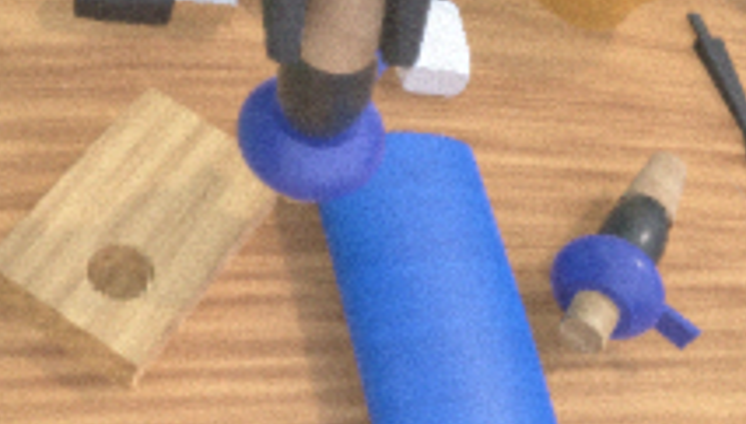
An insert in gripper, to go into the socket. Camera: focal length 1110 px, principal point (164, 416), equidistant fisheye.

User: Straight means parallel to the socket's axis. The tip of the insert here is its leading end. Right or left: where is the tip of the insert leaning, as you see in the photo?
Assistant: right
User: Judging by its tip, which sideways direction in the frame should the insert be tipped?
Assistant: Left
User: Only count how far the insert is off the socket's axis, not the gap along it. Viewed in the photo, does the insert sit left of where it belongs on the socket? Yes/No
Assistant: No
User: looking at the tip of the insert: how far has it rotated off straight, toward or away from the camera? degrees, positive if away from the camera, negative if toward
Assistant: +3.0°
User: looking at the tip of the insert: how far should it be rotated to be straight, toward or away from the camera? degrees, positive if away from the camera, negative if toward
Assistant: -3.0°
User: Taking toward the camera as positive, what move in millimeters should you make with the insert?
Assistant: 18.3 mm
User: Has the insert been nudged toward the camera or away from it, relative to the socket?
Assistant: Away from it
